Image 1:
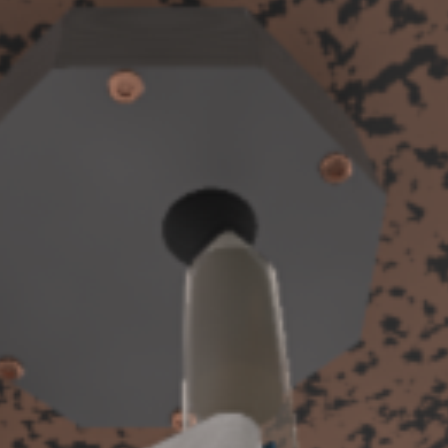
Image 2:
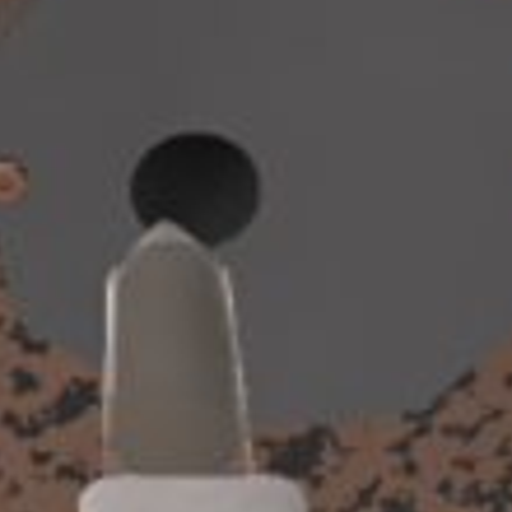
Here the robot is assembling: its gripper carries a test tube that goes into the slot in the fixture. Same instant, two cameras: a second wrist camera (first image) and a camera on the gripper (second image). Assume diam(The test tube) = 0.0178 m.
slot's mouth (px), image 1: [209, 229]
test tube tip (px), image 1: [228, 241]
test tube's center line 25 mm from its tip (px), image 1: [232, 312]
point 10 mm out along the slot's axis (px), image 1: [212, 255]
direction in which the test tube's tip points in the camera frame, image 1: [0.00, -0.62, 0.78]
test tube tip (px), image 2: [165, 233]
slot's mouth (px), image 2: [196, 192]
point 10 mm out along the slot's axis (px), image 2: [198, 221]
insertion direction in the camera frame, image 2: [0.02, -0.58, 0.81]
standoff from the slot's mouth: 11.2 mm
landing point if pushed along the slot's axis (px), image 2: [164, 200]
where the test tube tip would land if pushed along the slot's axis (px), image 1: [224, 213]

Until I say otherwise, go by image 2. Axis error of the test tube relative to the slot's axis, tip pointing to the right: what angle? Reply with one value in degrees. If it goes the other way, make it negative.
-1

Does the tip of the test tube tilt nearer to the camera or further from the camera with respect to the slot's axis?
nearer
